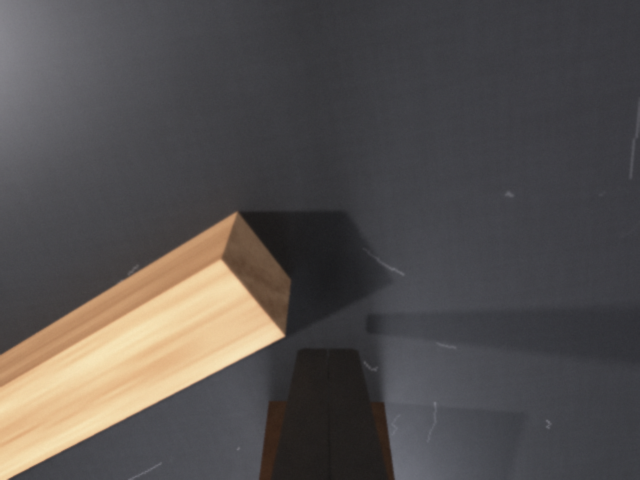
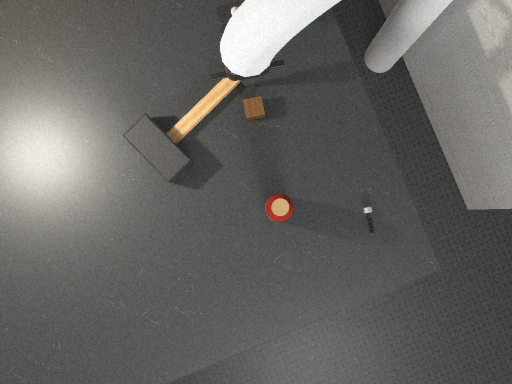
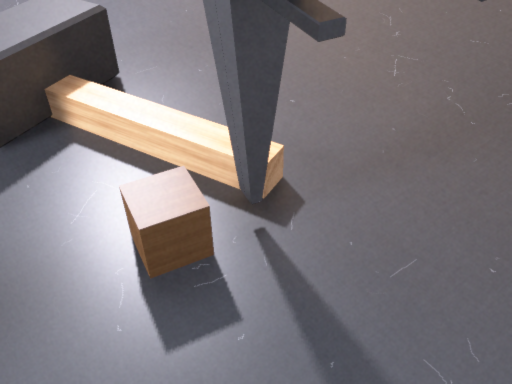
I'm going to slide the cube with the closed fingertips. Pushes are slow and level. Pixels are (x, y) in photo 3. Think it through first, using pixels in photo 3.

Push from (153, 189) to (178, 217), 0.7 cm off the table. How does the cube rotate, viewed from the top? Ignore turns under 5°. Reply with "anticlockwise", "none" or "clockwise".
Center of mass: (167, 220)
Looking along the push, its line passes 1.0 cm left of the center of mass.
Pushing on the left turns it clockwise.
Answer: clockwise
